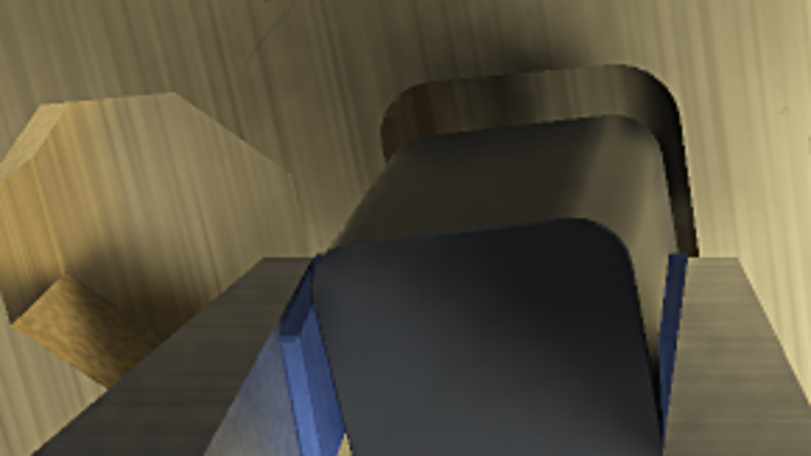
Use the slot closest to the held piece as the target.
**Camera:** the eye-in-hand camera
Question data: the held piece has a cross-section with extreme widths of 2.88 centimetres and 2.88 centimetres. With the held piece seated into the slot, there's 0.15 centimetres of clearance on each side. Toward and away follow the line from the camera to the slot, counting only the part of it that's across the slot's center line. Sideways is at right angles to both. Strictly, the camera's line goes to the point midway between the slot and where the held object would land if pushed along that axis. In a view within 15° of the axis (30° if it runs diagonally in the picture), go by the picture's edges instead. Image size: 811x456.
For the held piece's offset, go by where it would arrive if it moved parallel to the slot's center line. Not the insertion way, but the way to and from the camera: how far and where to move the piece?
2.3 mm closer to the camera
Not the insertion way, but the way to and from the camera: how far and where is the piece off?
2.3 mm too far from the camera
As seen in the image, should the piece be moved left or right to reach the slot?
Left
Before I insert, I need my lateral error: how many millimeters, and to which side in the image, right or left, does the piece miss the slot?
1.1 mm, right
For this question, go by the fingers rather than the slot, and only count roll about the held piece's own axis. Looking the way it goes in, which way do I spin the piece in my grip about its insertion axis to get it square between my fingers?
Clockwise
